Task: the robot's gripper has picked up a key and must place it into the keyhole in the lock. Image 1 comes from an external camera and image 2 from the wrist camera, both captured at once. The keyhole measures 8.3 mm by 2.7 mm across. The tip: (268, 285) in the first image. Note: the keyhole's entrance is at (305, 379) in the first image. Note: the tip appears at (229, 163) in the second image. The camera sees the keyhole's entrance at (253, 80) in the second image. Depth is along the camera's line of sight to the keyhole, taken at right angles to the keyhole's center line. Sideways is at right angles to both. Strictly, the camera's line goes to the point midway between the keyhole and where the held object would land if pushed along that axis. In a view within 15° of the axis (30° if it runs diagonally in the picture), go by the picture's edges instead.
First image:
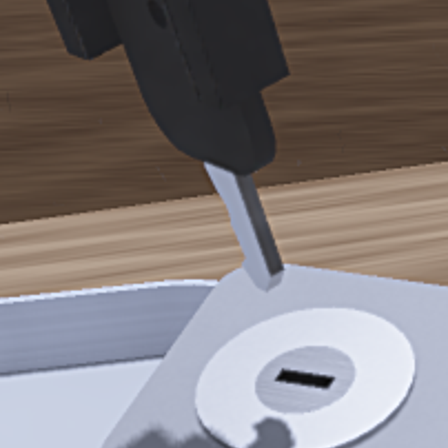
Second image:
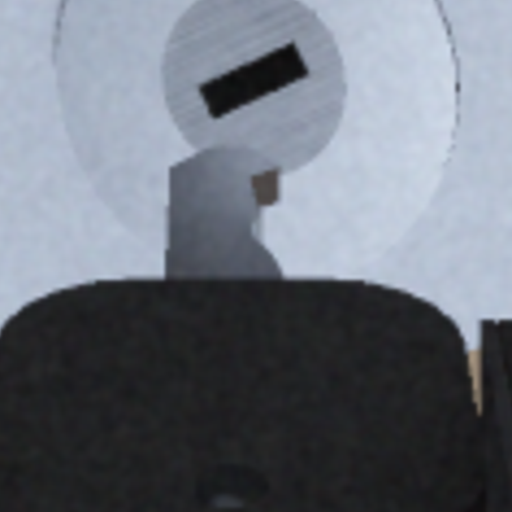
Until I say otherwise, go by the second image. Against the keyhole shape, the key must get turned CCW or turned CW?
CCW

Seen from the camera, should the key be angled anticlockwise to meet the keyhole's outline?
Yes

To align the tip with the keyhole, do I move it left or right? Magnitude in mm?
1.2 mm left

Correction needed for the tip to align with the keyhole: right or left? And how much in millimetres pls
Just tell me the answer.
1.2 mm left

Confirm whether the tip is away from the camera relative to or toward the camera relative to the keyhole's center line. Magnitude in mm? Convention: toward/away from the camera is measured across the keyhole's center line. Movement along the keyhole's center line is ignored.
1.3 mm toward

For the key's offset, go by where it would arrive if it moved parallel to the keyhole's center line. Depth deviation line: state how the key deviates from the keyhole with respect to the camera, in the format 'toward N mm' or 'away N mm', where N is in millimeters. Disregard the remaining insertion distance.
toward 1.3 mm

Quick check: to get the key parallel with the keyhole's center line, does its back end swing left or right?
left

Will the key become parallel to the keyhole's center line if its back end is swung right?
no

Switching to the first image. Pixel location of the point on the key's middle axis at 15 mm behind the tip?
(233, 187)

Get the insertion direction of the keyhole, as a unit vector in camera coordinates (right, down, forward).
[0.10, 0.74, 0.66]

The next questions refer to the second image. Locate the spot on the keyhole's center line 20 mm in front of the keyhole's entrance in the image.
(193, 195)

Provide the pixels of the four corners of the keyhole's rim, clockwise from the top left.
(196, 86), (293, 40), (310, 74), (213, 120)

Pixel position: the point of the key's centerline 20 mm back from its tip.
(229, 314)

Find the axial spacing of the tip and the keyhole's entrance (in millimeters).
16.2

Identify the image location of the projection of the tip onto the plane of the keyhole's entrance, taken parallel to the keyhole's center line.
(275, 73)

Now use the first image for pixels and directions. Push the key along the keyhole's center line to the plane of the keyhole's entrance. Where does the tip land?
(294, 376)

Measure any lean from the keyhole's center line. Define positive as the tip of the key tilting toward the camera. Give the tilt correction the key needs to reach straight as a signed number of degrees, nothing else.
-11

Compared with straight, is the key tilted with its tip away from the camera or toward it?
It's tilted with its tip toward the camera.

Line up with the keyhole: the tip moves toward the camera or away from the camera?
toward

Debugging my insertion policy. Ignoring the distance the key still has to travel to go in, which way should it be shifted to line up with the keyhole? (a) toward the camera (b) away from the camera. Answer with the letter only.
a
